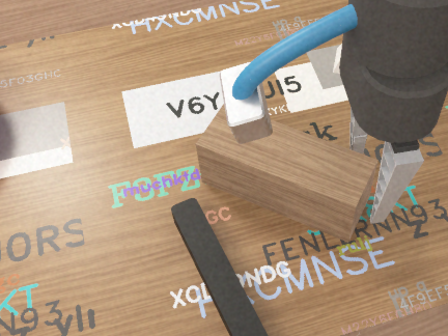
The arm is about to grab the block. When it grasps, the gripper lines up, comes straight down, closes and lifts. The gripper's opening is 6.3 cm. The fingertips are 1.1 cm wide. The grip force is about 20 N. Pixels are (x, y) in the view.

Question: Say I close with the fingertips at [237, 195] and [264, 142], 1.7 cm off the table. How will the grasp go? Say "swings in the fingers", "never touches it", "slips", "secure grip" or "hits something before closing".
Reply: secure grip
